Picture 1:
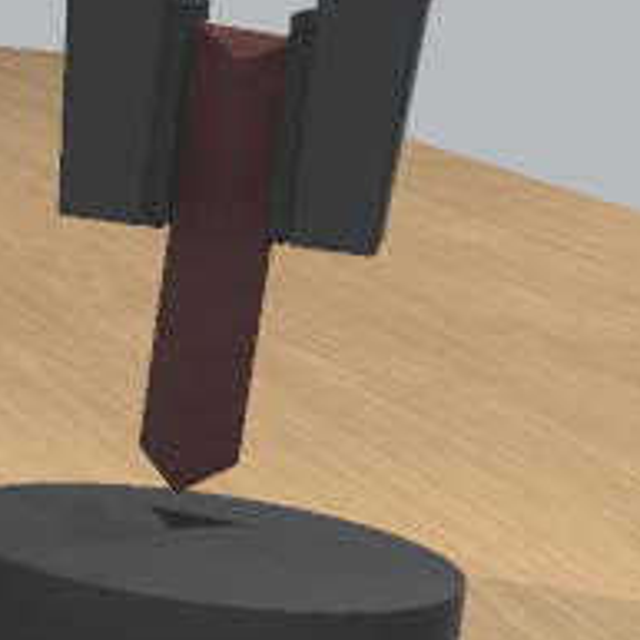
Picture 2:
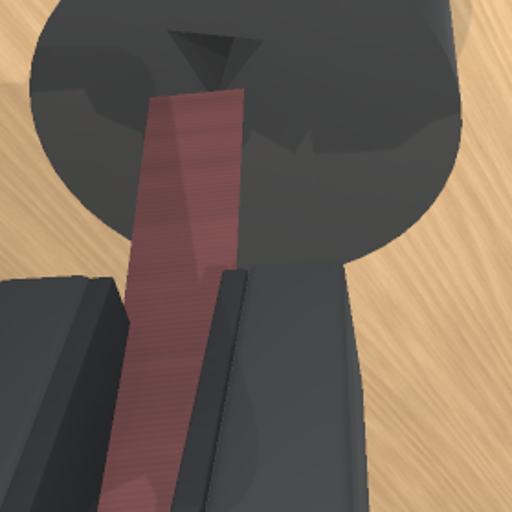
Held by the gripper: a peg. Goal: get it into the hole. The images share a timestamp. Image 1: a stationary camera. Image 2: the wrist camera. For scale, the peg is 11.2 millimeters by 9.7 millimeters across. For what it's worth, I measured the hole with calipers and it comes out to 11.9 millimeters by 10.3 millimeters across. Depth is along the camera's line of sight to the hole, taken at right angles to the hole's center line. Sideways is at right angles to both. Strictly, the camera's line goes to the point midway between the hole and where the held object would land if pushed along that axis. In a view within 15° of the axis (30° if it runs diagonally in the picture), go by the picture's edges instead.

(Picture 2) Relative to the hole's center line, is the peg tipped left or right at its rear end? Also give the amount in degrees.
right, 9.9°
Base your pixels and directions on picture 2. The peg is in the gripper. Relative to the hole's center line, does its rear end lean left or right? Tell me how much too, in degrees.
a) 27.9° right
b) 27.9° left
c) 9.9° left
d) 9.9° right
d
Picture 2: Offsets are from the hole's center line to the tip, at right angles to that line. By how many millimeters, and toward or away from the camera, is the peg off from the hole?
3 mm away from the camera.
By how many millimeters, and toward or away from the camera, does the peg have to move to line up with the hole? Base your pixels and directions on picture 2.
3 mm toward the camera.
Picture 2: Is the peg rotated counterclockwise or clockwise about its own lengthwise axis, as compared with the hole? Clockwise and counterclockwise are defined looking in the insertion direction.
counterclockwise
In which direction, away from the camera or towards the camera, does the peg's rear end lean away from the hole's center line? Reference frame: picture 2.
away
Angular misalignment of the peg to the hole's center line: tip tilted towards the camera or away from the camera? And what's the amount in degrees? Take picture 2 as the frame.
towards, 14.5°
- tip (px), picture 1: [184, 467]
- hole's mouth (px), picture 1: [189, 519]
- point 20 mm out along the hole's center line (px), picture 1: [210, 340]
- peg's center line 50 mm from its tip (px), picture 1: [246, 42]
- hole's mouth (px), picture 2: [215, 58]
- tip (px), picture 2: [203, 109]
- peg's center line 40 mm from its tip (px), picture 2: [176, 453]
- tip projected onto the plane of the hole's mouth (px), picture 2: [212, 80]
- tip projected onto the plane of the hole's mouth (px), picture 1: [177, 524]
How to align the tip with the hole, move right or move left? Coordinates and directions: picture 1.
right
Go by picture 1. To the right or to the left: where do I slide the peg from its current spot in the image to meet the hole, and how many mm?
To the right, 1 mm
